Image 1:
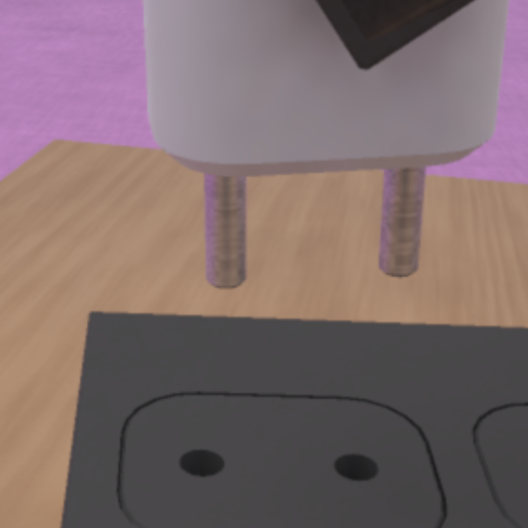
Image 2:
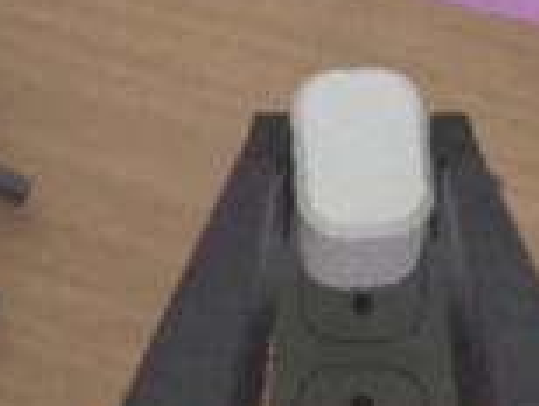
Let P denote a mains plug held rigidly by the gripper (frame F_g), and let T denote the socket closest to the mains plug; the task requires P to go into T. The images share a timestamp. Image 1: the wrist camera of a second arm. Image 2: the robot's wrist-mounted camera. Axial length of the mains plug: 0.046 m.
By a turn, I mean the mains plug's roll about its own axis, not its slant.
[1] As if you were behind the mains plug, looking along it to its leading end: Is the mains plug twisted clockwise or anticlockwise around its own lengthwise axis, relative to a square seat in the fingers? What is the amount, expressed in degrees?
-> anticlockwise, 5°

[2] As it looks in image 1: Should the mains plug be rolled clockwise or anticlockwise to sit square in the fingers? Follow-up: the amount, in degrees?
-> clockwise, 5°

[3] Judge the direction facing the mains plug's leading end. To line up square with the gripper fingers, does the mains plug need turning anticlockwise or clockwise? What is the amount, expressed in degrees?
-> anticlockwise, 5°
